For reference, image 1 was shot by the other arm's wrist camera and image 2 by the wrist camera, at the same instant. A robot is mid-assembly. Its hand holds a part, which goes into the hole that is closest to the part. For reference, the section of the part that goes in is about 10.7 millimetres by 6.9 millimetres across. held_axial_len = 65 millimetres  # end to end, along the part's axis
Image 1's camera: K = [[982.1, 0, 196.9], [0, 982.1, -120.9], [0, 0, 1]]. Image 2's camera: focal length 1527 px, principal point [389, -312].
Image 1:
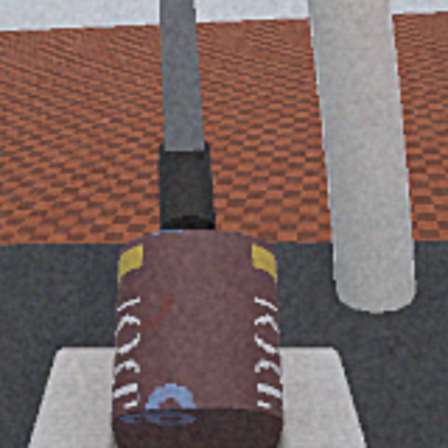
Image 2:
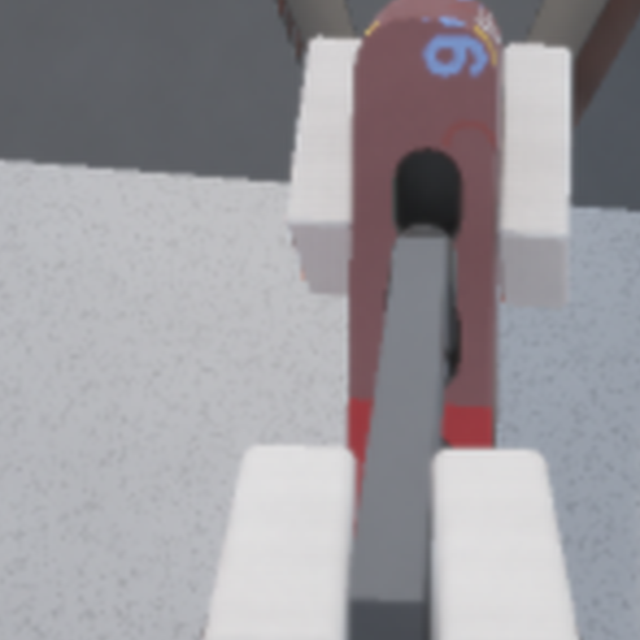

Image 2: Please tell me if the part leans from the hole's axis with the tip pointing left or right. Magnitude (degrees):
Left, 4°
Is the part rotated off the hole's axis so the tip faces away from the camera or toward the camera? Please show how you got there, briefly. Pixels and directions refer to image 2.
If it were straight, the part would be seen about 20° from end-on
It's seen about 24° from end-on
Its rear end leans 24 - 20 = 4° away from the camera, so its tip points toward the camera
Answer: Toward
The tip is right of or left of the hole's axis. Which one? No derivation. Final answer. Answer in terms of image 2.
Right
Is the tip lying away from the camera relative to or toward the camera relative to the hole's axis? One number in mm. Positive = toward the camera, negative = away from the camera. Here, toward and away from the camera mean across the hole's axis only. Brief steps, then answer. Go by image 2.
Image 2: tip at [424, 272], hole at [427, 200]
Image 1: tip at [187, 234], hole at [191, 297]
Let g be the gap along the axis, d the offset away from image 2's camera, and s the offset to the right in image 2
s ≈ 1.8 mm
In image 2 it looks 7.1 mm out along the axis: 0.31 g + 0.95 d - 0.01 s = 7.1
In image 1 it looks 7.3 mm out along the axis: 0.95 g - 0.29 d - 0.08 s = 7.3
Solving: g = 9.2 mm, d = 4.5 mm
Answer: -4.5
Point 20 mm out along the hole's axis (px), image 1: [192, 136]
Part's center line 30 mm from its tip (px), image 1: [178, 36]
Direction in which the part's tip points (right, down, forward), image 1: [0.05, 0.71, -0.70]
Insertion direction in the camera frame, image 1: [0.00, 0.76, -0.65]
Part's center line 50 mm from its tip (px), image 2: [396, 561]
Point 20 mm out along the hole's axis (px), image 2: [409, 262]
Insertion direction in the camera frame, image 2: [0.12, 0.02, 0.99]
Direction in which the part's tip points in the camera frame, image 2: [0.06, -0.05, 1.00]
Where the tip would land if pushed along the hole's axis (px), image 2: [431, 243]
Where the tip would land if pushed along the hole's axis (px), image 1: [187, 310]
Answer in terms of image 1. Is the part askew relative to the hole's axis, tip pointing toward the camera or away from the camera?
Toward
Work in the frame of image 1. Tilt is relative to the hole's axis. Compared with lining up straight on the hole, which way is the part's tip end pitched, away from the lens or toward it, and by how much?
Toward the lens, 4°
